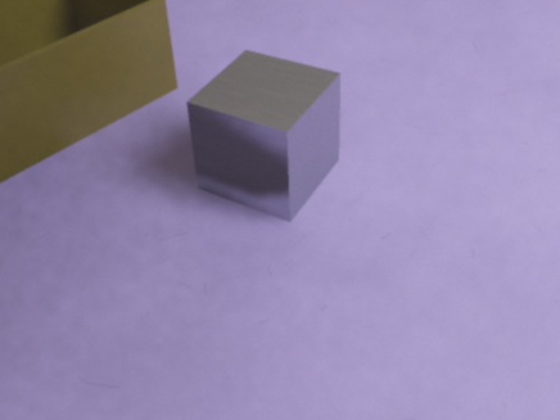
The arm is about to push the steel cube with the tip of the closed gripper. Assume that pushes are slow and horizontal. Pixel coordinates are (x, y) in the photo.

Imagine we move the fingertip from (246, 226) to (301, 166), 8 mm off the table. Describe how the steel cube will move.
It slides, and turns counterclockwise by about 45° (seen from above).
